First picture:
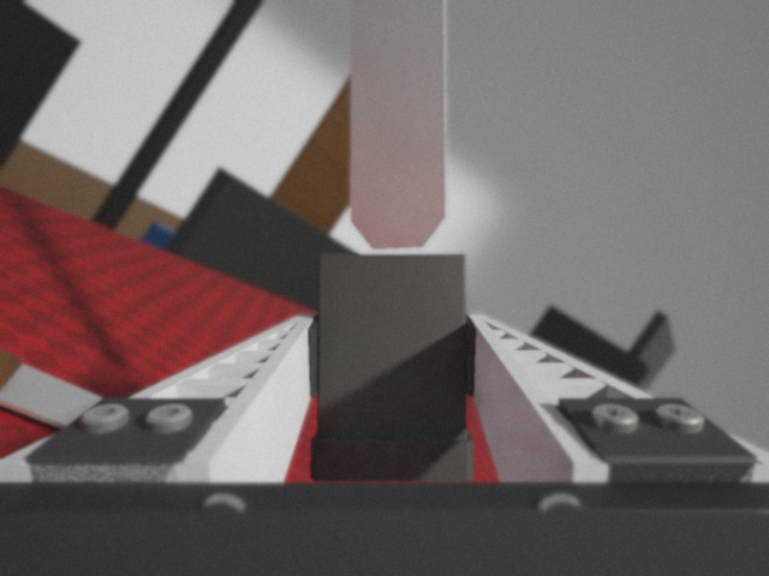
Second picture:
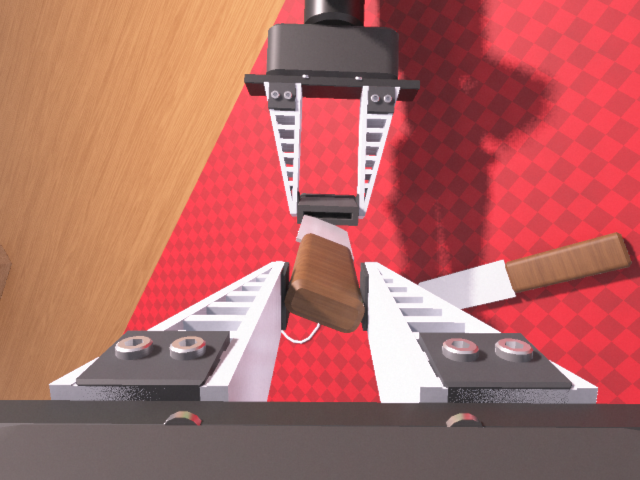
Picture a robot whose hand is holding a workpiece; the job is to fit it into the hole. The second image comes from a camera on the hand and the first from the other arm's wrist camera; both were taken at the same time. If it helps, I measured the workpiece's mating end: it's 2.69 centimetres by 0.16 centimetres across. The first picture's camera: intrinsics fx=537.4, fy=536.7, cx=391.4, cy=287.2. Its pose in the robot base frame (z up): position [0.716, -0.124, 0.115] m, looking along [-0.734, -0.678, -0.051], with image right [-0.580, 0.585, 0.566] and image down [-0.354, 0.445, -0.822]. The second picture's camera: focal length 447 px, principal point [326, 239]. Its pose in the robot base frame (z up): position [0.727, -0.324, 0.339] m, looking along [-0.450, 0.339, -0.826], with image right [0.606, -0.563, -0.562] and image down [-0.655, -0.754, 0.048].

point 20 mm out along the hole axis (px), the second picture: [328, 220]
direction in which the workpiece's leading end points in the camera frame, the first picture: [0.00, 1.00, -0.06]
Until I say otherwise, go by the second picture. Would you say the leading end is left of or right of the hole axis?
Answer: left
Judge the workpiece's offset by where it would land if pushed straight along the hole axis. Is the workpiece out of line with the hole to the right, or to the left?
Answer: left
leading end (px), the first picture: [397, 248]
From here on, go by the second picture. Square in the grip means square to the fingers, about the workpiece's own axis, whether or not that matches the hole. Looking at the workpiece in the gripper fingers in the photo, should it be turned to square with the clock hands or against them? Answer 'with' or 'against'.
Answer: against
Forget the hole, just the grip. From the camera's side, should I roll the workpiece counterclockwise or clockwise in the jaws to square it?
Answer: counterclockwise
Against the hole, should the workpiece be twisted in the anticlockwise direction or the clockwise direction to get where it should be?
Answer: anticlockwise
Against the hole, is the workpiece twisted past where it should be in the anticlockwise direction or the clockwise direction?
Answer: clockwise
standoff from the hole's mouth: 2.7 mm
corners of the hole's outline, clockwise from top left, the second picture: [303, 211], [352, 213], [351, 219], [303, 217]
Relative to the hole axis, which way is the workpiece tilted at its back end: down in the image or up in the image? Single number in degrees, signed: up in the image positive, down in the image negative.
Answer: 0
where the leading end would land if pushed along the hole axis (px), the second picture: [325, 221]
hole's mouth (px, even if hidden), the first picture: [391, 256]
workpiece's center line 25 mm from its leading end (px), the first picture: [397, 156]
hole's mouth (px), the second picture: [327, 215]
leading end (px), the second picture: [325, 222]
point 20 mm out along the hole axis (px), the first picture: [391, 181]
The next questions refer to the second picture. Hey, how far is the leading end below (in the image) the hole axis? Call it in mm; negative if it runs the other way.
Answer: 3.8
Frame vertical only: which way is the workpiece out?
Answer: Toward the bottom
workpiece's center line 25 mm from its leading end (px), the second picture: [325, 229]
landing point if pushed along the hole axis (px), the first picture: [397, 258]
